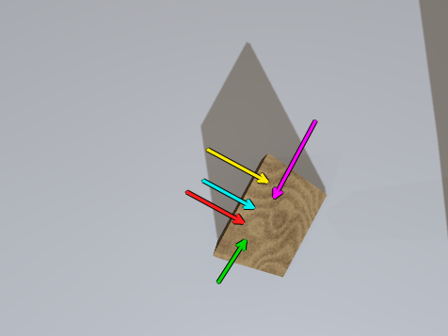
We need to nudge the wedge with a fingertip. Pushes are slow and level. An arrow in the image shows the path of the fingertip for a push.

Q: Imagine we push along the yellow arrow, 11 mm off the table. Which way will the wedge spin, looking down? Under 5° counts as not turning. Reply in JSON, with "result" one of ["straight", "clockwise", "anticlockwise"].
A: {"result": "clockwise"}

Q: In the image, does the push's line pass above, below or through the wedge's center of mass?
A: Above it

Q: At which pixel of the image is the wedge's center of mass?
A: [264, 214]

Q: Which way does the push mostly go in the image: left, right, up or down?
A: right

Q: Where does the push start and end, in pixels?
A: From [208, 149] to [266, 181]
